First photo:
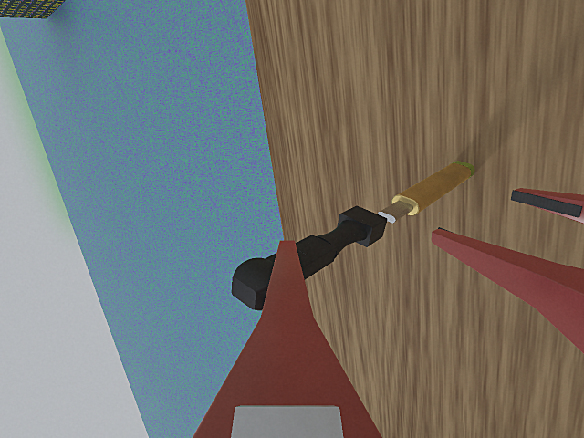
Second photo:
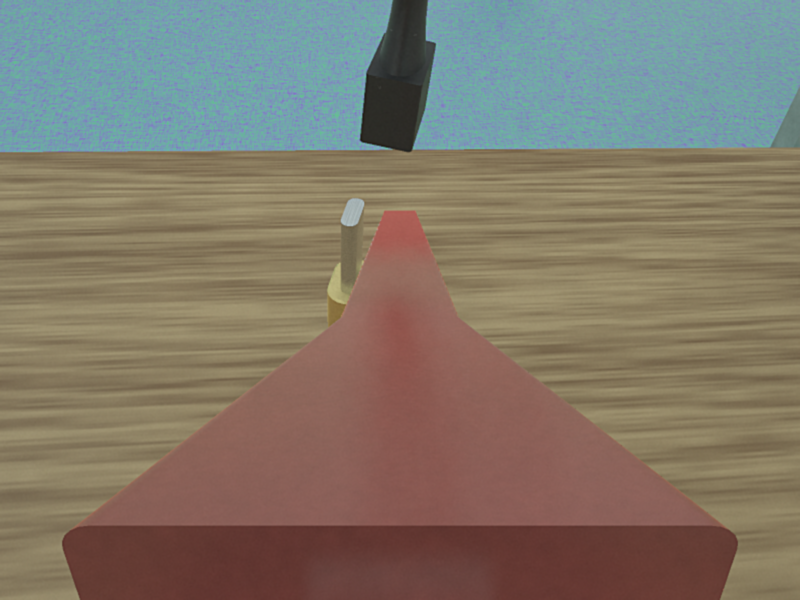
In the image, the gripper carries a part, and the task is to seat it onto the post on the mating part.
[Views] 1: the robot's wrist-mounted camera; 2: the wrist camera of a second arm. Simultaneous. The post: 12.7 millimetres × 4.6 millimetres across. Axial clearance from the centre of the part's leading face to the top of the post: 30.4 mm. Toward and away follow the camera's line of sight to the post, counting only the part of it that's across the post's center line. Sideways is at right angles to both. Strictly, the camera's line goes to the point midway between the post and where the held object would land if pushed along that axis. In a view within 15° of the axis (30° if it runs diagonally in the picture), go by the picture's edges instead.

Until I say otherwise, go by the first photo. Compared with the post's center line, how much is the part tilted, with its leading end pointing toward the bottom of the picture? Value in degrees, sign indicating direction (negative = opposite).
1
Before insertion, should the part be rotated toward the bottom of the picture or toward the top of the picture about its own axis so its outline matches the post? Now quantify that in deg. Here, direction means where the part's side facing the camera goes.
Up, 1 degree
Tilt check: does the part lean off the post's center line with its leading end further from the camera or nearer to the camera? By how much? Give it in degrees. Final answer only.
Further, 4 degrees
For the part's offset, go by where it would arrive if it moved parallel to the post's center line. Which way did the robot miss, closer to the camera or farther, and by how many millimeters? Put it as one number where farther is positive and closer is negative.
-10.5 mm
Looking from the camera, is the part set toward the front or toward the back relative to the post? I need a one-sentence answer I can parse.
It is set toward the front.
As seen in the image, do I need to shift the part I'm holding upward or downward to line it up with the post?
downward
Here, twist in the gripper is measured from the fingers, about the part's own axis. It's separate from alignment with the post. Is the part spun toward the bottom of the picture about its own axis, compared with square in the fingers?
Yes
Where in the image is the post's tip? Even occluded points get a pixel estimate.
[386, 217]
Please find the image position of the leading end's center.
[369, 221]
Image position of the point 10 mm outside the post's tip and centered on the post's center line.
[378, 222]
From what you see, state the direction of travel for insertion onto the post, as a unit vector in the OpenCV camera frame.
[0.68, -0.33, 0.65]
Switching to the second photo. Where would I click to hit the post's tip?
[352, 211]
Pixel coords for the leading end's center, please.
[393, 124]
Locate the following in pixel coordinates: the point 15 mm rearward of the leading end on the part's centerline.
[401, 66]
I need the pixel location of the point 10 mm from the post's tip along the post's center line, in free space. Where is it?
[353, 181]
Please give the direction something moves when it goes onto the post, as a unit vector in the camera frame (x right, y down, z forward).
[-0.06, 0.72, 0.69]
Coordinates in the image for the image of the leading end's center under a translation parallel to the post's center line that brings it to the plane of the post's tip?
[387, 226]
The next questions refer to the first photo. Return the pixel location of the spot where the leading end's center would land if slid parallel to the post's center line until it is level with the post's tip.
[395, 205]
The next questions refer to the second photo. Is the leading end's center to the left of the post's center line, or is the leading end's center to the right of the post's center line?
Right
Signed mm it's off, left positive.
-9.4 mm
